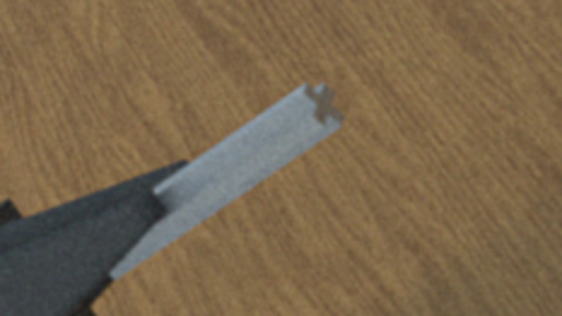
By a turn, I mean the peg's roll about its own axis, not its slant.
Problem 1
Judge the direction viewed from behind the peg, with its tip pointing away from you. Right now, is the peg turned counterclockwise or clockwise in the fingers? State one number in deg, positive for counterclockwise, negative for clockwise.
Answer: -20
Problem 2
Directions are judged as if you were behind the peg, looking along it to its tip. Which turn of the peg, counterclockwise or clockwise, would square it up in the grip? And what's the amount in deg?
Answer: Counterclockwise, 20 degrees
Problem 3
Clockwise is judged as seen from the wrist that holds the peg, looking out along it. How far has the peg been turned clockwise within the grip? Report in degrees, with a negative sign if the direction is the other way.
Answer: +20
